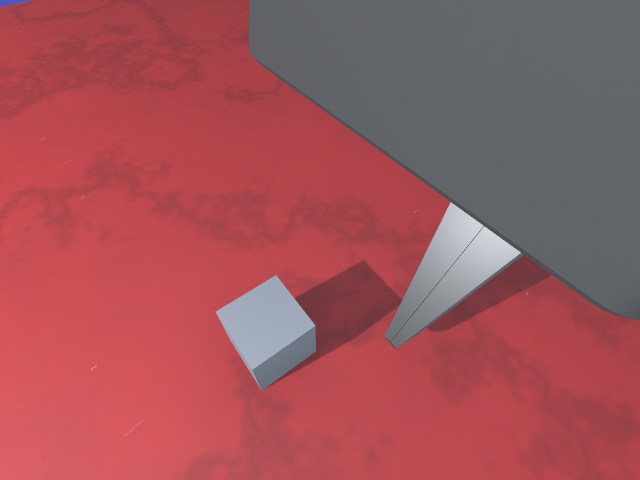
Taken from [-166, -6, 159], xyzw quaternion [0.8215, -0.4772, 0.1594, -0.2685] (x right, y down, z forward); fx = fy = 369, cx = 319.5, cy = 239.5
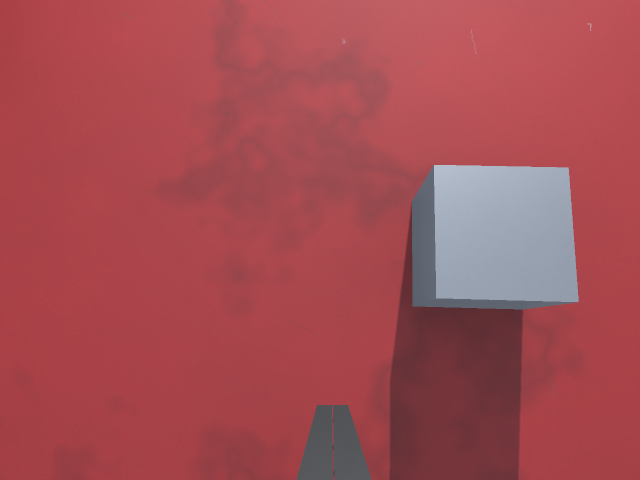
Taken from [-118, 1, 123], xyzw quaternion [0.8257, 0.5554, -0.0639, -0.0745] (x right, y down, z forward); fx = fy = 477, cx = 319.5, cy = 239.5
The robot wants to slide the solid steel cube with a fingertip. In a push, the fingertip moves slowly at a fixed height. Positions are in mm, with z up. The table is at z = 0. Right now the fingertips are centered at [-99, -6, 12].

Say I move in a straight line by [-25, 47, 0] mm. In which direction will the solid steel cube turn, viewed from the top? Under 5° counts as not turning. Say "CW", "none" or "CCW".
CW

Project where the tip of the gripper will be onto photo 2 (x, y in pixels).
[476, 244]
